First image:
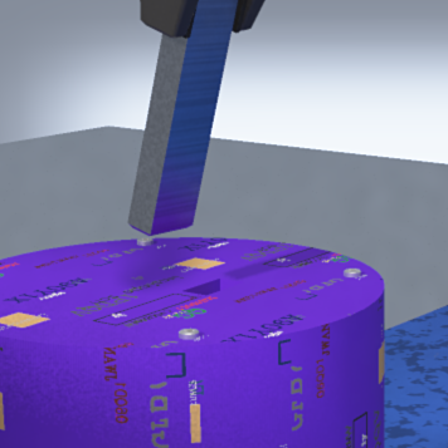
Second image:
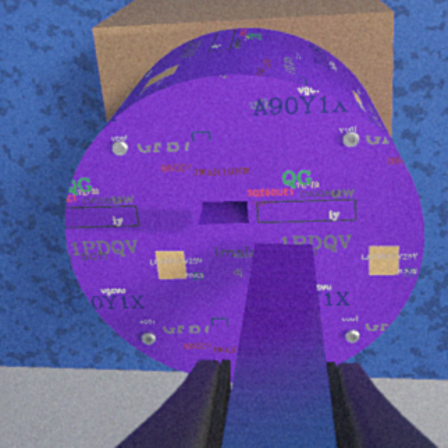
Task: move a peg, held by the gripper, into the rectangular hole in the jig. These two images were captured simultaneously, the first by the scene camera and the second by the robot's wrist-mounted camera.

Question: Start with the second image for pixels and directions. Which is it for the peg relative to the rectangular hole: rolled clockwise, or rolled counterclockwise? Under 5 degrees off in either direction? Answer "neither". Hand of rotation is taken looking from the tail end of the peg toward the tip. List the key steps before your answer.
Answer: Across its tip, its midline runs from (259, 255) to (308, 256)
Matched to the rectangular hole, that would run from (259, 256) to (308, 255)
So it's rolled about 2° clockwise
=> neither
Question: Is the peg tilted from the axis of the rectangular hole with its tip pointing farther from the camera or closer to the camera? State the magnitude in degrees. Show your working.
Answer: Tip at (283, 256)
50 mm back along its center line: (281, 375)
If it were straight, that would be at (290, 435)
The difference has a component of 50.7 px closer to the camera
At about 4.06 px/mm, that's 50.7 / 4.06 = 12.5 mm
Its tail end leans asin(12.5 / 50) = 14° that way, so its tip points farther from the camera
=> Farther, 14 degrees
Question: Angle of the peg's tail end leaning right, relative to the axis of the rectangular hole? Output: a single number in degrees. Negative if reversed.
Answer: -3
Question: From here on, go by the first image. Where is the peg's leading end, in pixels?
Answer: (159, 228)
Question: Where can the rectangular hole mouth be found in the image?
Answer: (213, 286)
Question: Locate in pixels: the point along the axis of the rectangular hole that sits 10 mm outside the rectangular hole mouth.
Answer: (212, 250)
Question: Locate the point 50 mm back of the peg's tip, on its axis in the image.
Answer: (195, 40)
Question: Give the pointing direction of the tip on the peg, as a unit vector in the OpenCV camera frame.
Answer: [-0.22, 0.91, 0.35]
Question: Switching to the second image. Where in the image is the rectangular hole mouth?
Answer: (222, 212)
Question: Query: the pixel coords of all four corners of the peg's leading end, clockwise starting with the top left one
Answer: (259, 245), (308, 246), (308, 266), (259, 265)
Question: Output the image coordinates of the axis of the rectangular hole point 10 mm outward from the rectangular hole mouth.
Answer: (219, 231)
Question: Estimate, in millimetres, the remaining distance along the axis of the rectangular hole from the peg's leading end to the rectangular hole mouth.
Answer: 19.6 mm
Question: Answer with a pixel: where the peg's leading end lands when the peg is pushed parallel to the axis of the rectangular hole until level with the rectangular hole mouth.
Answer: (282, 215)
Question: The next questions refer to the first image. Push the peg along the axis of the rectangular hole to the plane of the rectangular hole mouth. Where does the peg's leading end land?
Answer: (162, 301)
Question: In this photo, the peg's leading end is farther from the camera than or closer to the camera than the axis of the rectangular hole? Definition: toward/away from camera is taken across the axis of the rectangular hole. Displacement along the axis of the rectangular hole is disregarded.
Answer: Closer
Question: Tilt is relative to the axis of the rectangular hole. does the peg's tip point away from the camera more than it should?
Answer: yes
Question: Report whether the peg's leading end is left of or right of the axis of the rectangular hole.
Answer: Left
